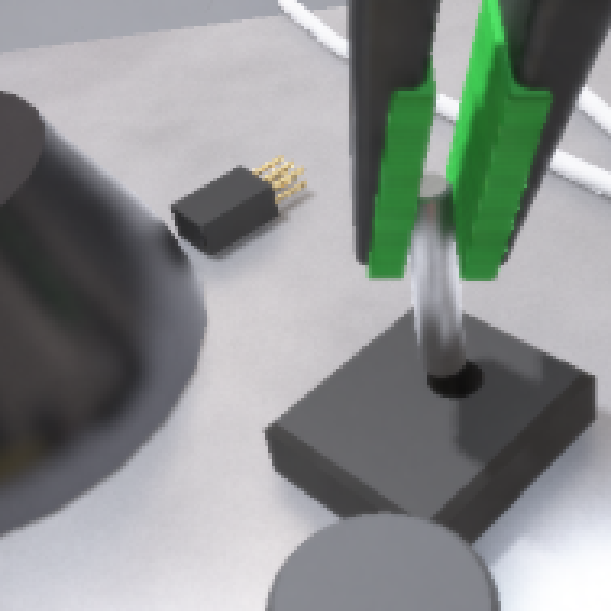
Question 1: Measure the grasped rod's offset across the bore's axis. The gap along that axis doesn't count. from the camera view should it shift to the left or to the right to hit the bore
to the right
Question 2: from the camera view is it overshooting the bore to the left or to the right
to the left
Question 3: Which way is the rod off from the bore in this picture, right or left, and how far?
Left, 1.6 mm
